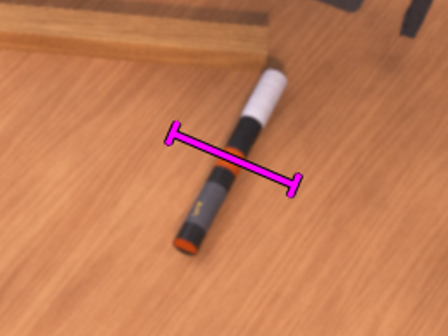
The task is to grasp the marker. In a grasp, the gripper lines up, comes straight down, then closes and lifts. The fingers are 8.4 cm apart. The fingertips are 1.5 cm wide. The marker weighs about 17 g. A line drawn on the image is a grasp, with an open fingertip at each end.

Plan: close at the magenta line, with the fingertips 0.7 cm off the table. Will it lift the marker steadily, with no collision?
Yes
